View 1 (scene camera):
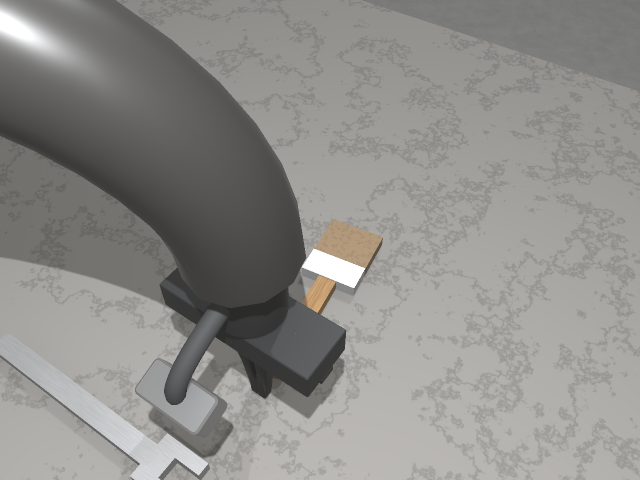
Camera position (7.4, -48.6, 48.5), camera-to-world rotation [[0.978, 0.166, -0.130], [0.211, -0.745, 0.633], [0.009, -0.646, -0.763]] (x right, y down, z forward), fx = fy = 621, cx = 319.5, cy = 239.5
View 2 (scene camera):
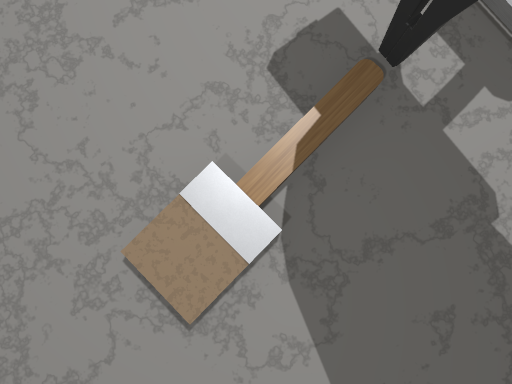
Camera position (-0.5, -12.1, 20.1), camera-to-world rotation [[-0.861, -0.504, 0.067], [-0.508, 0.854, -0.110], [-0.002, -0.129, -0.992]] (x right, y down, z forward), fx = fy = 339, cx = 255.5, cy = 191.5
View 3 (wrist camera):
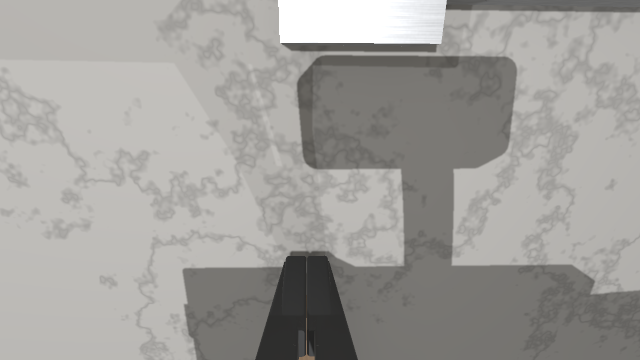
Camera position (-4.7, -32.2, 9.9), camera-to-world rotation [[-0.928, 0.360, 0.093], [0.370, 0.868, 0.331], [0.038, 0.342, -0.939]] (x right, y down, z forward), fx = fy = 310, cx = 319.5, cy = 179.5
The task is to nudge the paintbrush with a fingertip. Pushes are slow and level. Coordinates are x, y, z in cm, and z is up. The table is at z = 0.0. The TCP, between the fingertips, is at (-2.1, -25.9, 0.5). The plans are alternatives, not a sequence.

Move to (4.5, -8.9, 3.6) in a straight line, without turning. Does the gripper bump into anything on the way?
Yes

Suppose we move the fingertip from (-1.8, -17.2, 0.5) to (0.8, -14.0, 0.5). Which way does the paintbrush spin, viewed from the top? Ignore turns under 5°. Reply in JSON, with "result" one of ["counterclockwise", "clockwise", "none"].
{"result": "counterclockwise"}

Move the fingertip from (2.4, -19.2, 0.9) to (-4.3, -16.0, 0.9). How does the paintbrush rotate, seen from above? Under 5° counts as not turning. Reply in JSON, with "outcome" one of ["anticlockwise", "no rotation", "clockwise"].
{"outcome": "clockwise"}

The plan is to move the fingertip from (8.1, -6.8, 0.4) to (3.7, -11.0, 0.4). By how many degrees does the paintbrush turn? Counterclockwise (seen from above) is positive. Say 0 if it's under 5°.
9

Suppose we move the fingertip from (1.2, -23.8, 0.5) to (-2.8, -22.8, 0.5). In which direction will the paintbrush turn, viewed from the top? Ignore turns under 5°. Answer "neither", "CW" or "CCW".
CW

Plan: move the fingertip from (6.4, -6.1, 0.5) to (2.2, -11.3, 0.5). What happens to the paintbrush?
It slides along with almost no turn.

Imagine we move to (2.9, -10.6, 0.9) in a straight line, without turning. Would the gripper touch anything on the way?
Yes

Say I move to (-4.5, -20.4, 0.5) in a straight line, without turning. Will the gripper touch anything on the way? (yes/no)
yes

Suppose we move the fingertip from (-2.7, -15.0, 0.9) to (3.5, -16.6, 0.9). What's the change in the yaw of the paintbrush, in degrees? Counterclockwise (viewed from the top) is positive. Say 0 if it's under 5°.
34

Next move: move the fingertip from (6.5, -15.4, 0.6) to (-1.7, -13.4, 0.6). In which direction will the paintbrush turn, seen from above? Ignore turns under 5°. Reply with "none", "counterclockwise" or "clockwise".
clockwise

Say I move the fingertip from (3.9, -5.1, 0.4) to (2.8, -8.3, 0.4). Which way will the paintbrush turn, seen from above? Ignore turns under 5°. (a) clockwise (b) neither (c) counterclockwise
b

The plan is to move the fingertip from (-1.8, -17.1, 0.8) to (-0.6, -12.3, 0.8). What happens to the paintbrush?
It slides, and turns clockwise by about 10° (seen from above).

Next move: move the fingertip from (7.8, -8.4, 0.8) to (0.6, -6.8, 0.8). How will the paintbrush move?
It slides, and turns counterclockwise by about 30° (seen from above).
